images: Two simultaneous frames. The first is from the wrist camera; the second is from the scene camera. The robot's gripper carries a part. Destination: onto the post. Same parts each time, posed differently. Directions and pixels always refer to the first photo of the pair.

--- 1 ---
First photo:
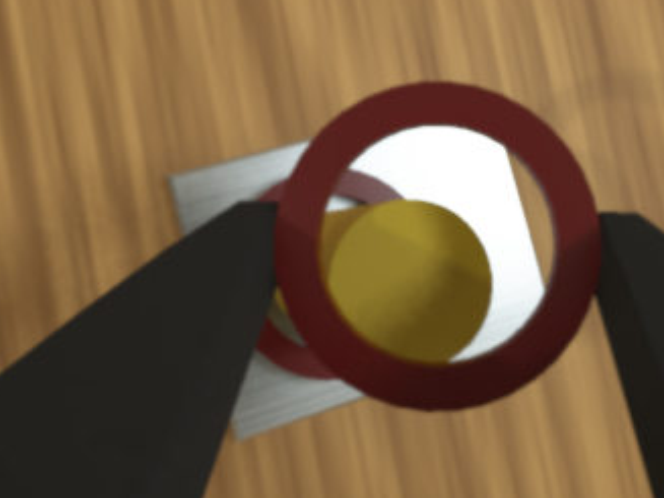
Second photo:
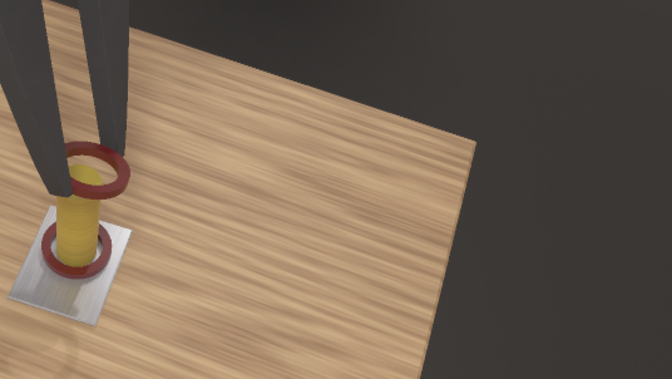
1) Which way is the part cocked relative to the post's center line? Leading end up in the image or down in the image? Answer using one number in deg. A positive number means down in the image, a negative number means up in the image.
-1
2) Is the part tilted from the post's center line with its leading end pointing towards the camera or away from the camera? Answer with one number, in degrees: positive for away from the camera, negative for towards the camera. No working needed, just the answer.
16
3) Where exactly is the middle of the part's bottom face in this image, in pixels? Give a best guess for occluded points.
(437, 243)
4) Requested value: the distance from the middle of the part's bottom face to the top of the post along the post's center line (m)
0.0112

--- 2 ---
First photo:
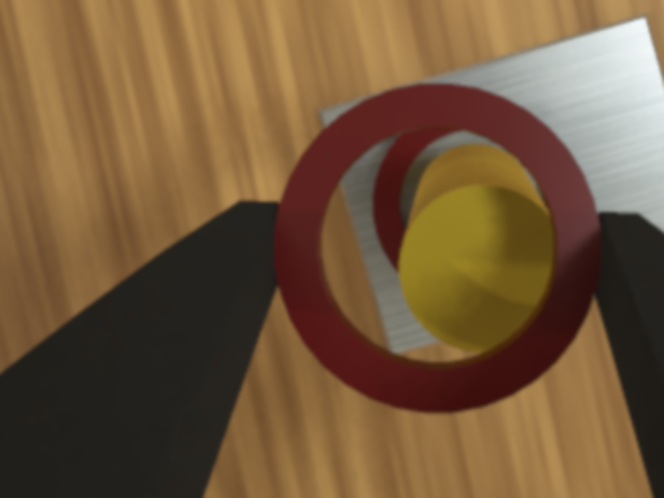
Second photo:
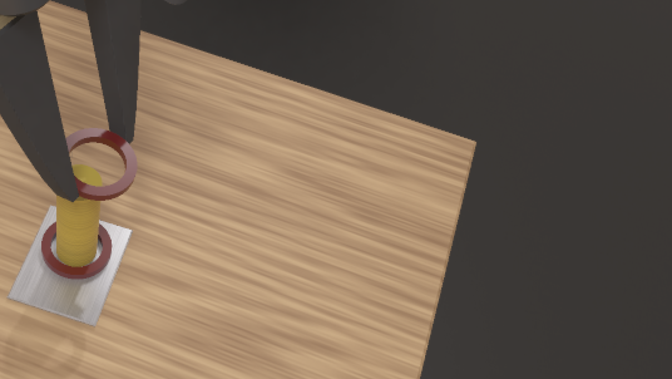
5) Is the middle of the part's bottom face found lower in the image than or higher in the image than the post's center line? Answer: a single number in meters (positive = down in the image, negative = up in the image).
-0.0055
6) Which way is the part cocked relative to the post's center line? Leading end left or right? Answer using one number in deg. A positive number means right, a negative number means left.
0
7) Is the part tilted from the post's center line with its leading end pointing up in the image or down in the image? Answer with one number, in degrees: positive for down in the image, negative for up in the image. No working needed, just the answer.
7
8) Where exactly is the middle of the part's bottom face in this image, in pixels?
(437, 243)
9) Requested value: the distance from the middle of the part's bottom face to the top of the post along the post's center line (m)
0.0104

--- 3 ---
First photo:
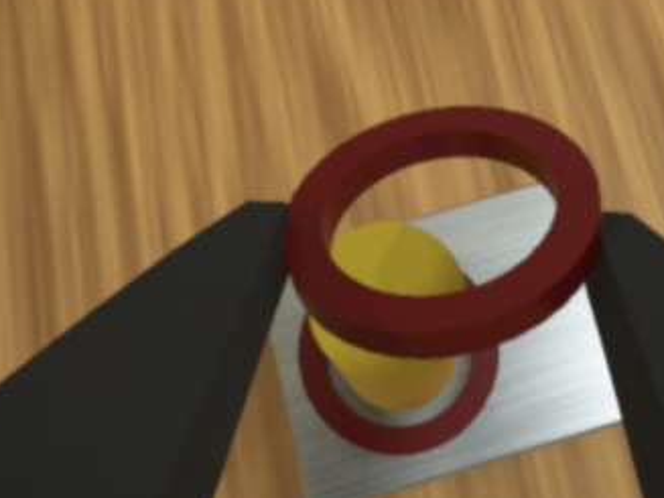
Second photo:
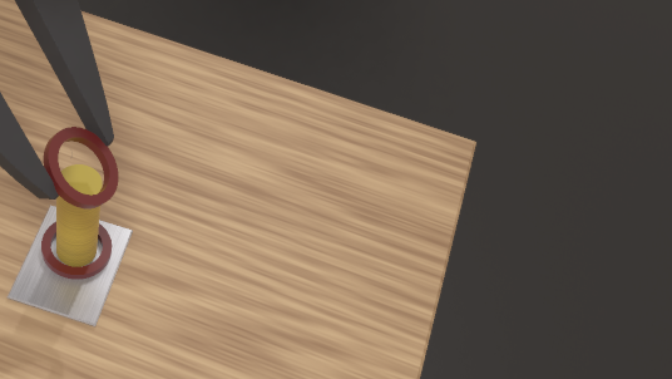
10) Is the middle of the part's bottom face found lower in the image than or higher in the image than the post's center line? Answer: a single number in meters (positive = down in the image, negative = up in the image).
-0.0047
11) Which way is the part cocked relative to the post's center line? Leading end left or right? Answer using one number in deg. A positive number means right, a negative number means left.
10
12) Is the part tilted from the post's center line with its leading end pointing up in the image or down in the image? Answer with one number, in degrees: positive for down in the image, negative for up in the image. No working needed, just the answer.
32
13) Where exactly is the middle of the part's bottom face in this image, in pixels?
(444, 233)
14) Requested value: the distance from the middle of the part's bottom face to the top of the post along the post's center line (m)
0.0214

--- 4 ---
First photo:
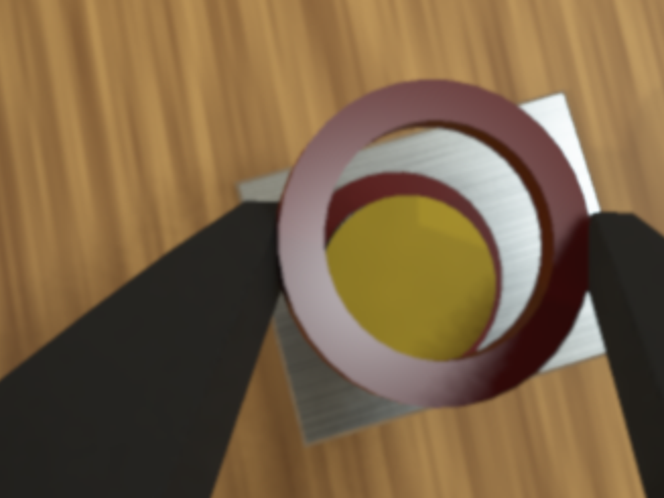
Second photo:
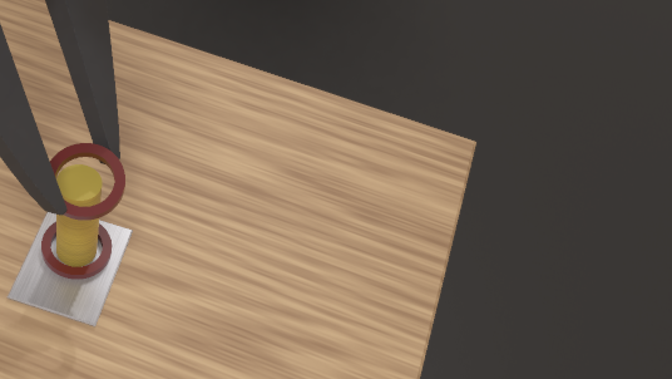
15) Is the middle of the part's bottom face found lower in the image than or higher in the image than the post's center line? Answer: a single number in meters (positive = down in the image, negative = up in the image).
-0.0054
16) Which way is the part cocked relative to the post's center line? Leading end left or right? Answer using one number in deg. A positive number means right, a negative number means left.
-12
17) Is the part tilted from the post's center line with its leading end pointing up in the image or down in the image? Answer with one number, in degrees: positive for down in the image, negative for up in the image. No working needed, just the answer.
4
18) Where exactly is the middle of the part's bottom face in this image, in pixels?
(431, 241)
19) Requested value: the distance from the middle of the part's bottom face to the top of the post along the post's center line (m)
0.0061
